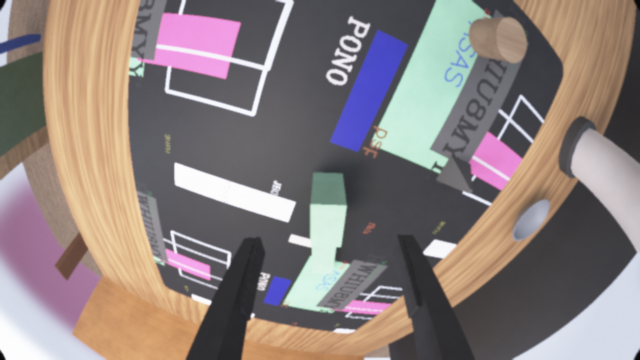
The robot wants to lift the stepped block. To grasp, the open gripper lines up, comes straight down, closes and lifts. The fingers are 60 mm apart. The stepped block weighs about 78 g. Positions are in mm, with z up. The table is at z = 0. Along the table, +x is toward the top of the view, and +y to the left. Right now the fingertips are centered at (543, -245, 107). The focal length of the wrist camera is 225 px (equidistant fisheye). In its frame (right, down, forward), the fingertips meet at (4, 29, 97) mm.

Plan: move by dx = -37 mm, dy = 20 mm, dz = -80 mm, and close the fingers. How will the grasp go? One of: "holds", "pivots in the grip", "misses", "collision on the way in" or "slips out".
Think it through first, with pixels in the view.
Open fingertips: (266, 200) and (338, 199)
Their height above the table: 27 mm
Way in: a finger hits the stepped block at (342, 208).
Answer: collision on the way in

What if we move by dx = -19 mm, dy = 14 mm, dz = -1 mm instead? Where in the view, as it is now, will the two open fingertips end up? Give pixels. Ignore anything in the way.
(244, 264) and (359, 266)

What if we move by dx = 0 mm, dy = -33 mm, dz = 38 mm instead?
(337, 328) and (484, 303)
